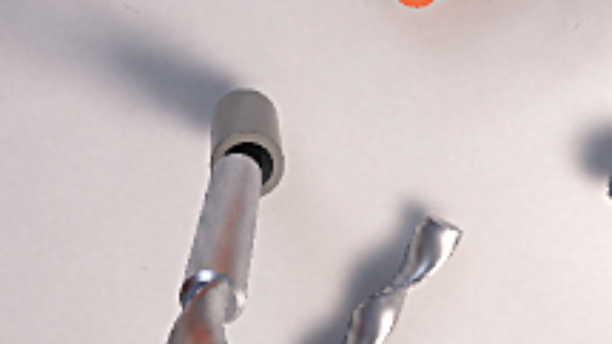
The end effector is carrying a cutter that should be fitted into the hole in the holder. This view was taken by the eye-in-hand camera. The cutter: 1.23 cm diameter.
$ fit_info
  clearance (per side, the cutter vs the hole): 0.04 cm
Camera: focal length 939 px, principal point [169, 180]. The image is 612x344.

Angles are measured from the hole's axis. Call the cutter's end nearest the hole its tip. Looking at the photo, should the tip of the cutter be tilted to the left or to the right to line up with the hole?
To the left.

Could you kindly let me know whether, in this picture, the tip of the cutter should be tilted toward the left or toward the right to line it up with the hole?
The tip should be tilted toward the left.

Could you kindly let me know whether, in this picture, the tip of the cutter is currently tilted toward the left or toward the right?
The tip is tilted toward the right.

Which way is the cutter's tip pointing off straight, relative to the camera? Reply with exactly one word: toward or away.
toward

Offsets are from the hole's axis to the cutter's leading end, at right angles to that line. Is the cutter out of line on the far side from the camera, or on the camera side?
On the camera side, 1.7 mm.

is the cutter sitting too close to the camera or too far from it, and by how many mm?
too close to the camera, 1.7 mm

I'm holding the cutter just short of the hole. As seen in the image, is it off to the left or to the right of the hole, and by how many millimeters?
To the left, 2.6 mm
